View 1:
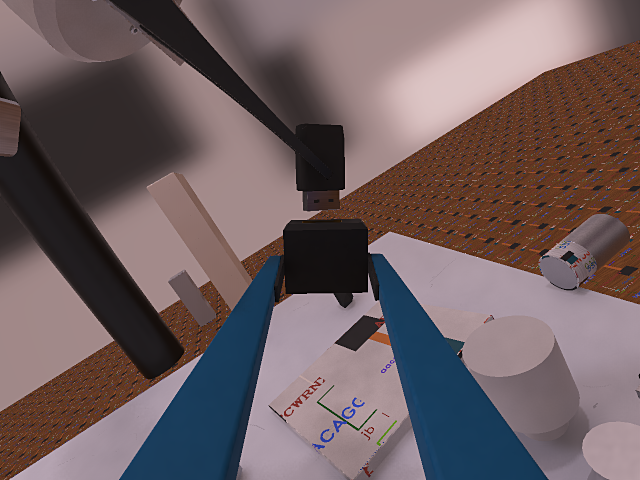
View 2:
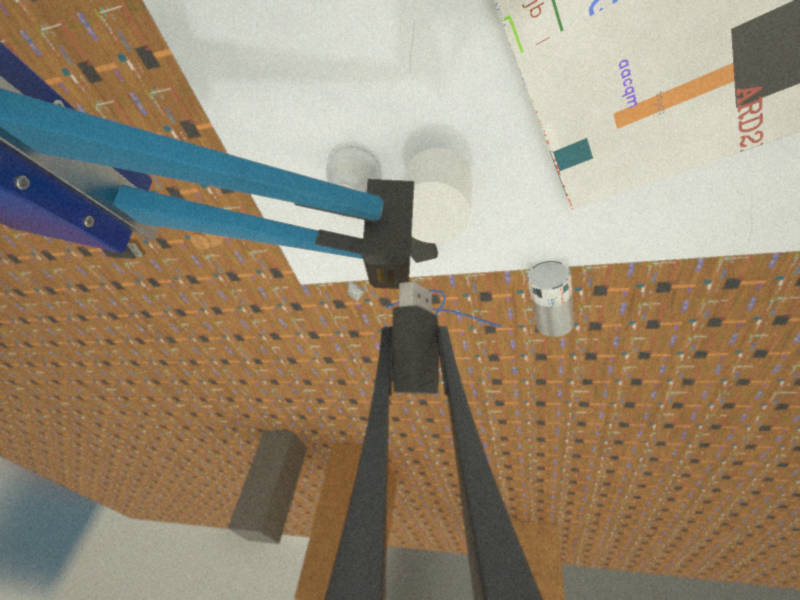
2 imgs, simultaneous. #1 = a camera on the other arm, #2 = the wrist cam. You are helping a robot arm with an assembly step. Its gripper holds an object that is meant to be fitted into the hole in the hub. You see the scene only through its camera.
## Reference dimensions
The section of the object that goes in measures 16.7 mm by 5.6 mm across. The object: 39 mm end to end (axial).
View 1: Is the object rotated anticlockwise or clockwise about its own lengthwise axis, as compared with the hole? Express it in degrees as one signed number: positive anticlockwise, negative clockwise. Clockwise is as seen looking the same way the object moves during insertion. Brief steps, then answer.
Across its tip, its midline runs from (305, 211) to (337, 209)
Matched to the hole, that would run from (303, 210) to (339, 209)
So it's rolled about 26° anticlockwise
Answer: 26
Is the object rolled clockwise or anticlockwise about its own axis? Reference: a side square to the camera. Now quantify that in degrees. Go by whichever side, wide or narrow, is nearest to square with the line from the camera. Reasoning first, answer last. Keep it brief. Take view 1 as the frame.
Across its tip, its midline runs from (305, 211) to (337, 209)
Square to the camera, that would run from (303, 210) to (339, 209)
So it's rolled about 25° anticlockwise
Answer: 25° anticlockwise
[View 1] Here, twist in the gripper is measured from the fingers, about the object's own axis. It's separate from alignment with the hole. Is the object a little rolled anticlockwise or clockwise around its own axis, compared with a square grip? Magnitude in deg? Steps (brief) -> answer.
Across its tip, its midline runs from (305, 211) to (337, 209)
Square in the fingers, that would run from (303, 210) to (339, 209)
So it's rolled about 26° anticlockwise
Answer: 26° anticlockwise
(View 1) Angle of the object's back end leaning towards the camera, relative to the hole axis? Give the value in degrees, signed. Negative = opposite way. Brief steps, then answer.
If it were straight, the object would be seen about 83° from end-on
It's seen about 86° from end-on
Its back end leans 86 - 83 = 3° further from the camera, so its tip points nearer to the camera
Answer: -3
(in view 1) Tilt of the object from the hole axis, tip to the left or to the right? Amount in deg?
0°
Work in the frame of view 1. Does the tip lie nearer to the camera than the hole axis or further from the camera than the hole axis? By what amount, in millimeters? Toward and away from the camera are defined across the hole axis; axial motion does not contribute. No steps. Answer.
11.4 mm further
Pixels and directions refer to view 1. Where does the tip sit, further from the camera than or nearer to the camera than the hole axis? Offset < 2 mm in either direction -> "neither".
Further
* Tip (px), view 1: (321, 210)
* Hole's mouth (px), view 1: (321, 221)
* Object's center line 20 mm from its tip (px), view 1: (320, 167)
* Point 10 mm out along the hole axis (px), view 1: (321, 199)
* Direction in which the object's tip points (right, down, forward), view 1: [0.03, 0.99, 0.14]
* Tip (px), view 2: (415, 287)
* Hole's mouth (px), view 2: (386, 276)
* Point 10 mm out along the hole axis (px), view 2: (384, 302)
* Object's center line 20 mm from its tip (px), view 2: (416, 340)
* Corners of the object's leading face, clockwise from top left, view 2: (399, 282), (413, 280), (431, 291), (418, 293)
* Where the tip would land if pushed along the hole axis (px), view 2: (416, 278)
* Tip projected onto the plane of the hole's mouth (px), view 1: (321, 217)
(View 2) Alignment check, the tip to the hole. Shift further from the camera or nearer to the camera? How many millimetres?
0.4 mm further
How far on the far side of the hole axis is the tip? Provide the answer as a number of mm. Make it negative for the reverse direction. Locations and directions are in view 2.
-0.4
